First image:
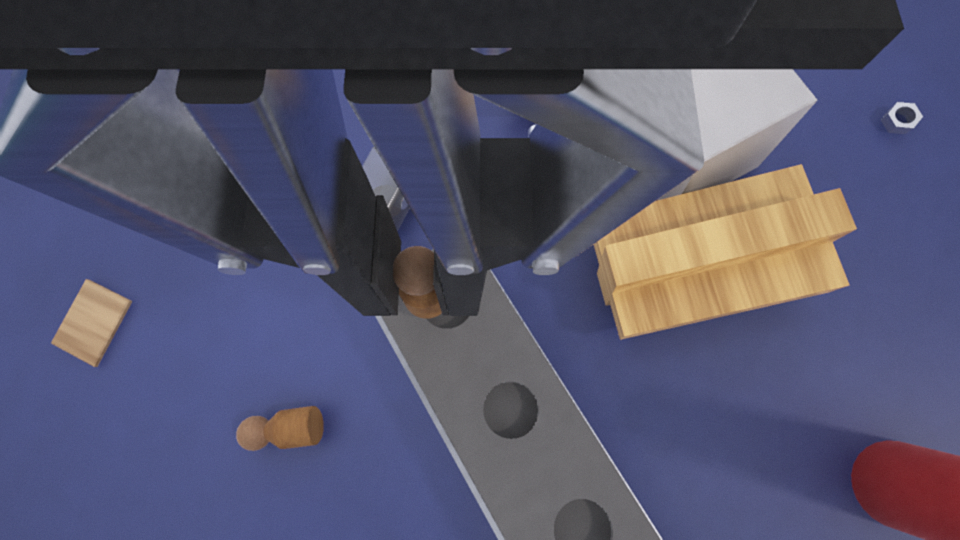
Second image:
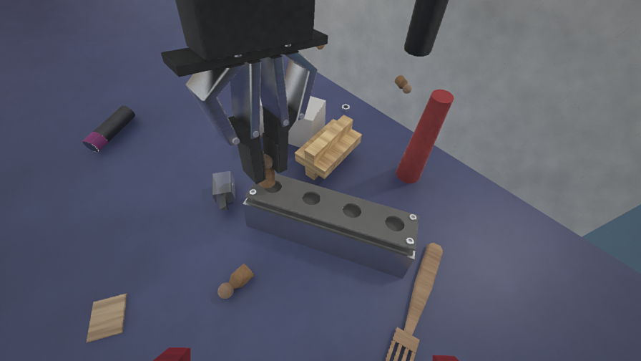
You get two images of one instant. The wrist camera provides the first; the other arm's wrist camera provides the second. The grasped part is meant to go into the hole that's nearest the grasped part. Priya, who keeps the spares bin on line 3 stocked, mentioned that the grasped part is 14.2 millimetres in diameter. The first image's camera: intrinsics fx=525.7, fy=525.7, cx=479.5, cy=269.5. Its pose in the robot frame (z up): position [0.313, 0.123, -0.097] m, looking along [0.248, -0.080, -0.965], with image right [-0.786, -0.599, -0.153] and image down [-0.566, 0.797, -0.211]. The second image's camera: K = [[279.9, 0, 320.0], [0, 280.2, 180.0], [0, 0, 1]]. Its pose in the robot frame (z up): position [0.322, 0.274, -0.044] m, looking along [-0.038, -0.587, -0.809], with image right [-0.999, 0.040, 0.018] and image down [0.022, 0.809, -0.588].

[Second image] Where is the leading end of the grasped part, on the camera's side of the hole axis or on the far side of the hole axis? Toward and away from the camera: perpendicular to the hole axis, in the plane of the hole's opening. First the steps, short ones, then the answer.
The second image: leading end at x=267, y=182, hole at x=273, y=186
The first image: leading end at x=427, y=295, hole at x=447, y=303
Let g be the gap along the axis, d the offset away from the second image's camera, and s the offset to the right in the second image
s ≈ -4.9 mm
In the second image it looks 3.5 mm out along the axis: 0.7 g + 0.71 d + 0.01 s = 3.5
In the first image it looks -5.3 mm across the axis (right is positive): 0.7 d + 0.71 s = -5.3
Solving: g = 7.7 mm, d = -2.6 mm
=> Camera's side

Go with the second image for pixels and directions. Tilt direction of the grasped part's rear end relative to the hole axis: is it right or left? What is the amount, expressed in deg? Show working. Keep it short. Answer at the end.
Leading end at x=267, y=182
30 mm back along its center line: x=264, y=157
If it were straight, that would be at x=265, y=157
The difference has a component of 0.5 px left
At about 1.24 px/mm, that's 0.5 / 1.24 = 0.4 mm
Its rear end leans asin(0.4 / 30) = 1° that way, so its leading end points right
=> Left, 1 degree
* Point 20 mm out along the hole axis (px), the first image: x=442, y=285
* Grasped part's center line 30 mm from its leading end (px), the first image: x=414, y=264
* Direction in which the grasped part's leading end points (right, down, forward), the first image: [0.01, 0.31, 0.95]
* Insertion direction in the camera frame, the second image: [-0.08, 0.71, 0.70]
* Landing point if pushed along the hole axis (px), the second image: x=267, y=188
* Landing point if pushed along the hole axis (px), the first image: x=429, y=302
